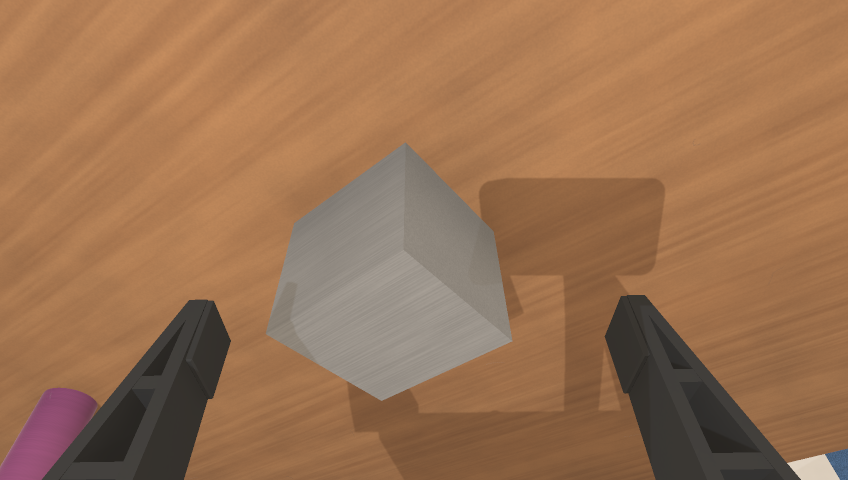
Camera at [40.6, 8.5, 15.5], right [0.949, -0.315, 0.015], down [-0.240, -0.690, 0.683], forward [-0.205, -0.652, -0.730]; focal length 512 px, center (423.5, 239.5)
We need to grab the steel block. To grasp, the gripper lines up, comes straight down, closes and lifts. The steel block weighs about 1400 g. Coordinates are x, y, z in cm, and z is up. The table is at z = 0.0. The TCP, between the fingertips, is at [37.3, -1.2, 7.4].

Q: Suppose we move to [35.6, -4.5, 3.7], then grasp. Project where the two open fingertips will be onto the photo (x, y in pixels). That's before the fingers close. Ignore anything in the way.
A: [261, 300] and [537, 297]

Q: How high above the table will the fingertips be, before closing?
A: 3.7 cm

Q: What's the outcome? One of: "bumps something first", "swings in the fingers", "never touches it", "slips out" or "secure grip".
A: secure grip
